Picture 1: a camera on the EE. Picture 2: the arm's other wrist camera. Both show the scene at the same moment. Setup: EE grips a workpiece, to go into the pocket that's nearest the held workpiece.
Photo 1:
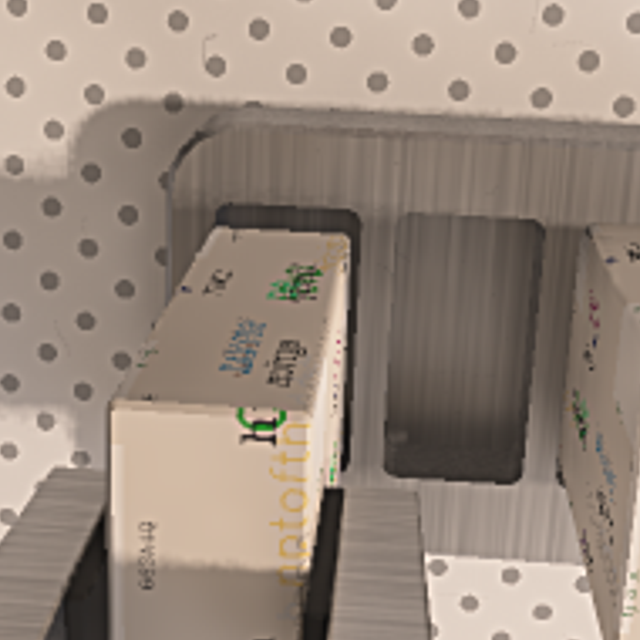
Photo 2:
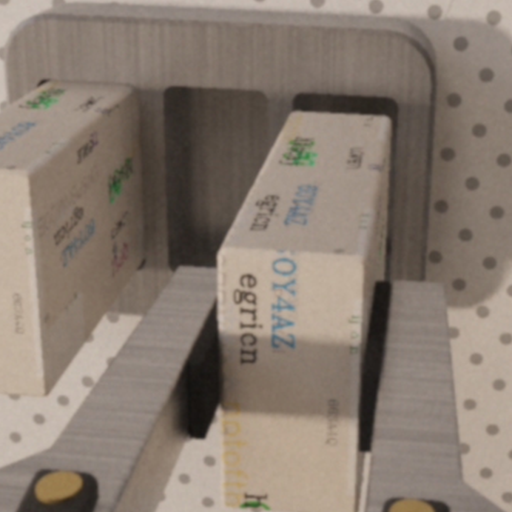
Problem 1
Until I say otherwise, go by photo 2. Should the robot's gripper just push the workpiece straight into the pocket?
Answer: Yes. It's lined up and straight, so guide it straight in.
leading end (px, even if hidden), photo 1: [277, 365]
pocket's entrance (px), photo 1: [284, 342]
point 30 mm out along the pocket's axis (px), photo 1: [263, 413]
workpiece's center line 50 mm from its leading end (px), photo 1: [232, 512]
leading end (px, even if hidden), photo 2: [337, 210]
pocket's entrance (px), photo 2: [342, 192]
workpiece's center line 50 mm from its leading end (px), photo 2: [308, 322]
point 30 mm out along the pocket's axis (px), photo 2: [327, 246]
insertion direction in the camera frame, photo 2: [0.08, -0.30, 0.95]
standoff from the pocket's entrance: 10.7 mm
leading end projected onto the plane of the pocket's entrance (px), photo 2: [342, 192]
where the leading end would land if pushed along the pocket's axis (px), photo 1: [283, 342]
